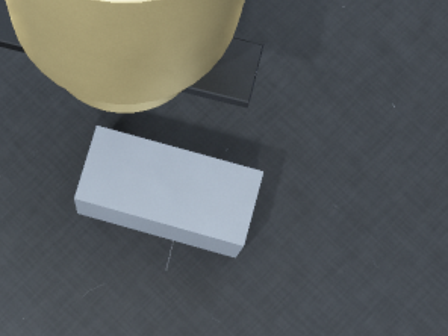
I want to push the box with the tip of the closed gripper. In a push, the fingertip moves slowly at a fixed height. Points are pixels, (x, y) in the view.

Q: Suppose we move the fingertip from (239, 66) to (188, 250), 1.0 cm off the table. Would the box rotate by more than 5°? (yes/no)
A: yes
